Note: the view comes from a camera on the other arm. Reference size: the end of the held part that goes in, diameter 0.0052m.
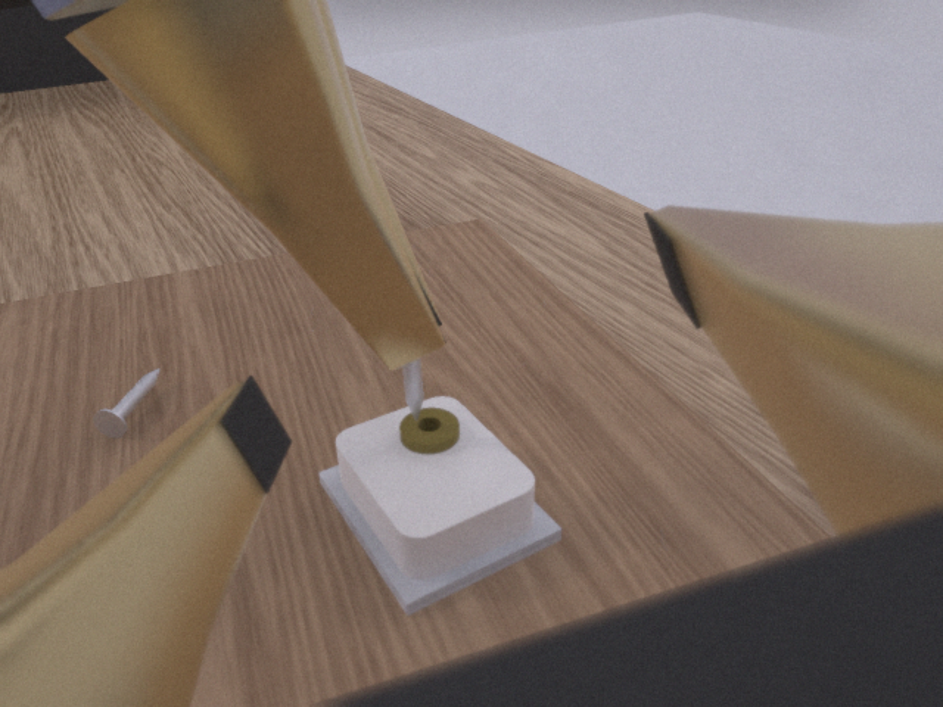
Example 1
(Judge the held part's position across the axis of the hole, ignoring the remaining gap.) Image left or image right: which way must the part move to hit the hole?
Image right
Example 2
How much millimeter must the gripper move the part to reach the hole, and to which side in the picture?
3.7 mm to the right
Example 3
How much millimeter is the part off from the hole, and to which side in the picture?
3.7 mm to the left
